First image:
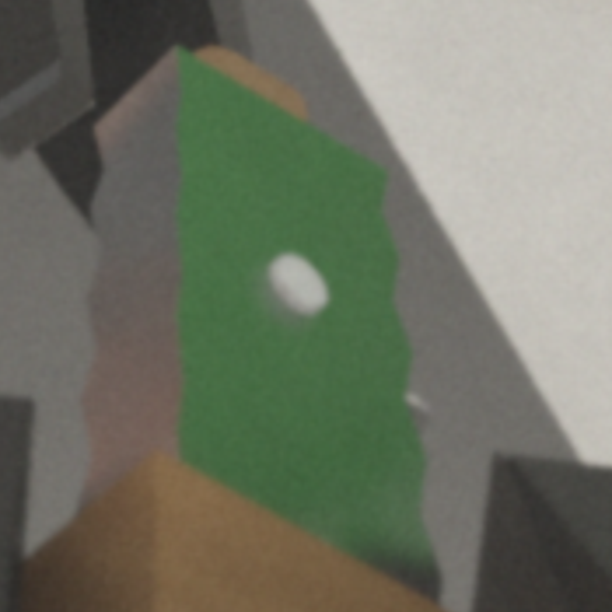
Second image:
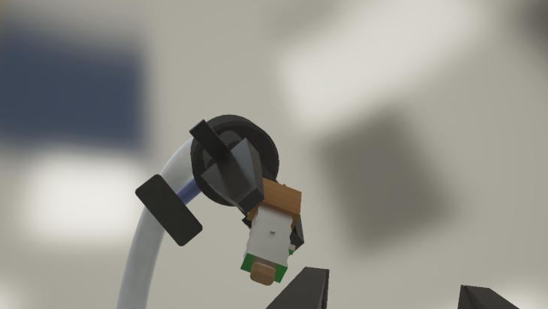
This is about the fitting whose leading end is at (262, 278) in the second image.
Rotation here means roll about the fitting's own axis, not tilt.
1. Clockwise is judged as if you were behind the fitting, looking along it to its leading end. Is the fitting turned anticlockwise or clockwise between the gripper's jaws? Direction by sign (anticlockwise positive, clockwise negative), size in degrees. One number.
-32
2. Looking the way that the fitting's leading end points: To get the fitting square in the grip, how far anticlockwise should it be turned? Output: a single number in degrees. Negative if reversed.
32
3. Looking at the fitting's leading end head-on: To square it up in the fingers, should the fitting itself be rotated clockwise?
yes
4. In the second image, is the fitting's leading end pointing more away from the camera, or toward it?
toward
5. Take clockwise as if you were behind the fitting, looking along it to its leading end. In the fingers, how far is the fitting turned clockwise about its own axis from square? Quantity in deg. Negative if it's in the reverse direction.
32
